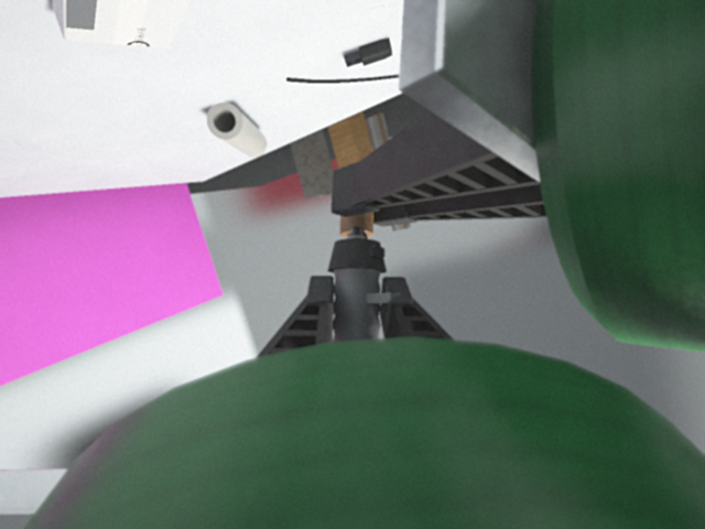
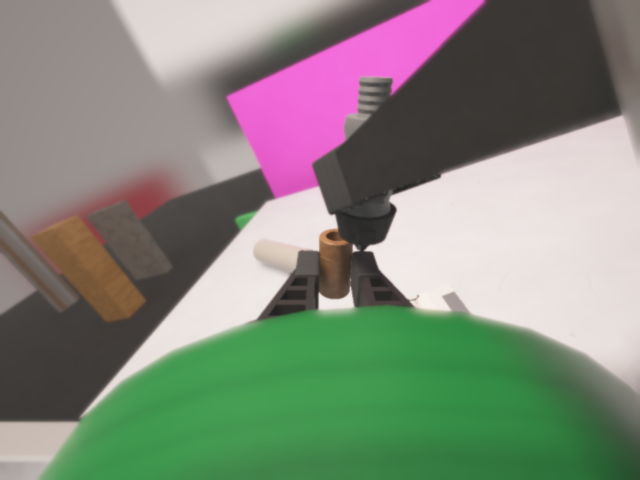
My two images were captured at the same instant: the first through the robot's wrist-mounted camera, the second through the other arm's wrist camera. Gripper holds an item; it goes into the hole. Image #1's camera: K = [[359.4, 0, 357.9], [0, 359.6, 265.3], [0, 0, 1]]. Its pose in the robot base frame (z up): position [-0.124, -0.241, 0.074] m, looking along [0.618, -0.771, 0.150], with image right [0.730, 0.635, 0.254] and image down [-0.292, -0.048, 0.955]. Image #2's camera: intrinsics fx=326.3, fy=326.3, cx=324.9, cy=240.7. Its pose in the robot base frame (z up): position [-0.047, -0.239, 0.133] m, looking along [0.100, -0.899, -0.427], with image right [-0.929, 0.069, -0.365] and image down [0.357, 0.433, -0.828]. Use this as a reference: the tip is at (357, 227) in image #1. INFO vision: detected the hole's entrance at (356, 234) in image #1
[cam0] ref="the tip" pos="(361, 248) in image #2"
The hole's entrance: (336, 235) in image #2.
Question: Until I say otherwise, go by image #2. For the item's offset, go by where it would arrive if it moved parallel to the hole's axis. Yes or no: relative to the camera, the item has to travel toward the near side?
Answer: No
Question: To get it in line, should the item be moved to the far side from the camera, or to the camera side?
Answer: To the far side from the camera, 8.2 mm.
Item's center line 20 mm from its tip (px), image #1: (356, 286)
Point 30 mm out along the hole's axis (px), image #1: (355, 316)
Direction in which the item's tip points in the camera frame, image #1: [0.01, -0.99, 0.14]
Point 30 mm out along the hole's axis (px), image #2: (340, 150)
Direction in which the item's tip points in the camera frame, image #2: [-0.02, 0.88, 0.48]
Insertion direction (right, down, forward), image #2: [-0.02, 0.88, 0.48]
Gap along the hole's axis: 0.1 mm
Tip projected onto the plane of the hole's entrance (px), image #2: (361, 249)
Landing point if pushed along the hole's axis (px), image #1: (357, 226)
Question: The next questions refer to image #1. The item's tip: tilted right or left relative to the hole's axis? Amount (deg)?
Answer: 0 degrees
